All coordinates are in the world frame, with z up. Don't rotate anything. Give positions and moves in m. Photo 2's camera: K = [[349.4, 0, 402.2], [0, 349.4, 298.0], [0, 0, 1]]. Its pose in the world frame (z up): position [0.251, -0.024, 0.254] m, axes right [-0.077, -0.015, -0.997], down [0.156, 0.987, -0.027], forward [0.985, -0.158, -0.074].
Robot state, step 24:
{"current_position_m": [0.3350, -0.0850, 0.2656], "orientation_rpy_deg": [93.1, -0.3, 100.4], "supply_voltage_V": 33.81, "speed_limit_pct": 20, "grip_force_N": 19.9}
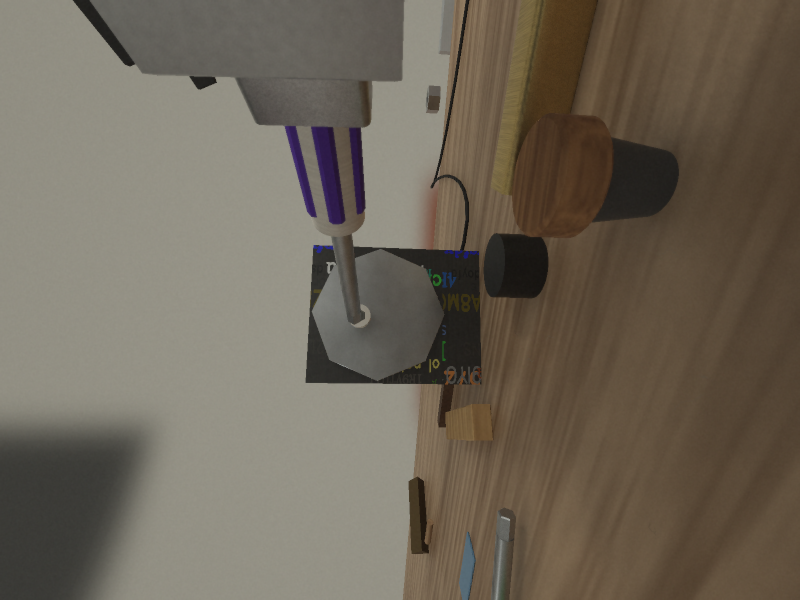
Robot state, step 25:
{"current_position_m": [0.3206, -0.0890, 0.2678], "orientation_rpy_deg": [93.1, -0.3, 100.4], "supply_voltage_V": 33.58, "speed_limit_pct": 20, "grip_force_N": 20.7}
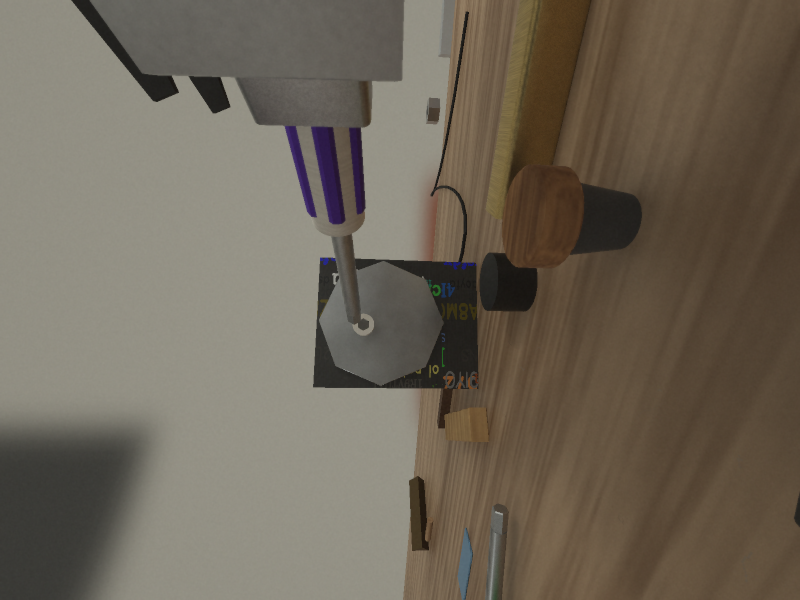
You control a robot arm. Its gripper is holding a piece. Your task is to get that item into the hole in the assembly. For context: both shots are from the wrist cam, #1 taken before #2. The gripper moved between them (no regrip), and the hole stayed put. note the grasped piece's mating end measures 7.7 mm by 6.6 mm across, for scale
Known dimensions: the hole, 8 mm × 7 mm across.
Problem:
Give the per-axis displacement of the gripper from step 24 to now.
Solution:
[-0.0144, -0.0040, 0.0022]
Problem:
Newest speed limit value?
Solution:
20%
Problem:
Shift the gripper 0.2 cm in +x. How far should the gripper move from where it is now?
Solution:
[0.0020, 0.0000, 0.0000]
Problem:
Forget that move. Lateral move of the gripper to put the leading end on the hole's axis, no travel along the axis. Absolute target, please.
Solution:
[0.3206, -0.0890, 0.2643]
